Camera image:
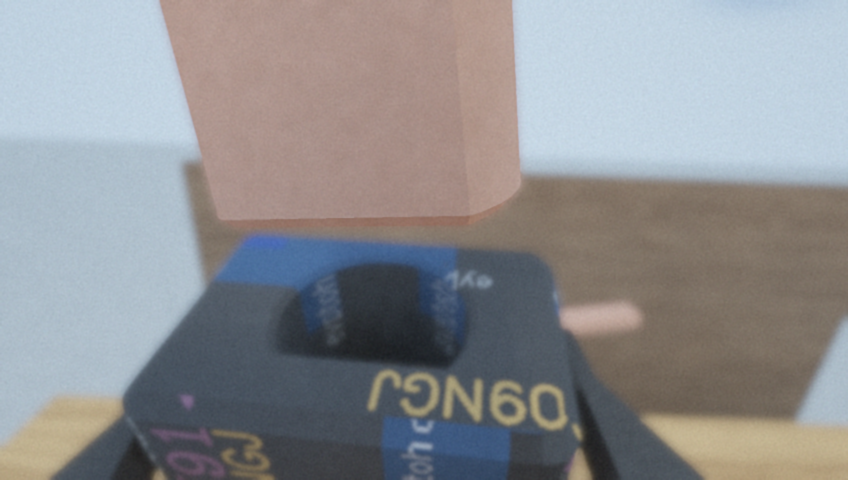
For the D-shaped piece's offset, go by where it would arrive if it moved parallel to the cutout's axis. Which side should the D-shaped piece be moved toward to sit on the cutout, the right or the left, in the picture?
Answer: left
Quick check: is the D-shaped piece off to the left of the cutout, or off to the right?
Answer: It's off to the right.
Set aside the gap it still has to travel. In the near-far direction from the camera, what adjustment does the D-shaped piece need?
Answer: Move it farther from the camera.
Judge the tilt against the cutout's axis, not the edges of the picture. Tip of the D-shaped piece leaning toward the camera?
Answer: Yes
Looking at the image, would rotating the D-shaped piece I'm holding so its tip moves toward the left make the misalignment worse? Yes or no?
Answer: No
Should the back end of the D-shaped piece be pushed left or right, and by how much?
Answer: Right, 4°
